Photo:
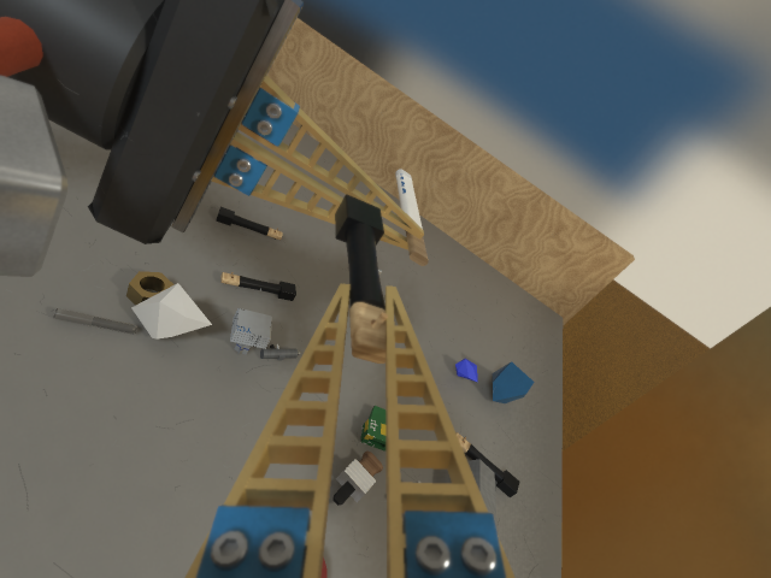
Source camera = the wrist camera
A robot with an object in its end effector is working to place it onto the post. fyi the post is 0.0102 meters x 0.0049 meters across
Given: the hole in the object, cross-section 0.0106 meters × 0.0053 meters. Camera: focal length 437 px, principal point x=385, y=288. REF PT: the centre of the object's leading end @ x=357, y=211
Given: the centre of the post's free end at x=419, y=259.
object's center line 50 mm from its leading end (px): x=365, y=288
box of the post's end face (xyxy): [409, 252, 428, 266]
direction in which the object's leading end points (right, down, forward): [-0.10, -0.67, 0.73]
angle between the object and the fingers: 10 degrees
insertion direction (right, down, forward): [-0.04, -0.61, 0.79]
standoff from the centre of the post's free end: 2 mm
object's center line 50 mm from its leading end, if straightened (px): x=356, y=279
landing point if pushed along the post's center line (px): x=357, y=209
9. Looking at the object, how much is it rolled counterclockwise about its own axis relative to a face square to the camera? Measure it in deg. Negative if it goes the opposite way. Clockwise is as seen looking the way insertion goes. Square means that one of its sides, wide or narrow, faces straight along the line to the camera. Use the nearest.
-32
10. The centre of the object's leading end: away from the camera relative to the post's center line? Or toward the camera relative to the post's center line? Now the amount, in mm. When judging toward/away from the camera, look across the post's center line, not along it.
toward, 29 mm
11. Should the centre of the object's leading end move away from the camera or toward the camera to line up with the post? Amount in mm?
away, 29 mm
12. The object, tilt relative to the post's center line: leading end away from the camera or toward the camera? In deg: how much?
toward, 5 degrees
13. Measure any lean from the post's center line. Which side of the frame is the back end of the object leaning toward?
Right
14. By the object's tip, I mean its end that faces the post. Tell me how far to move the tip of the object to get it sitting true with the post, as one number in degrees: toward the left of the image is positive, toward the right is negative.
-3°
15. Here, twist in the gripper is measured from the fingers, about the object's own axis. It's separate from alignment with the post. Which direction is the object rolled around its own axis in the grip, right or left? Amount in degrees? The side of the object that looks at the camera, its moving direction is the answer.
right, 26 degrees
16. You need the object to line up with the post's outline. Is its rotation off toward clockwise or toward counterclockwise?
It's off toward counterclockwise.
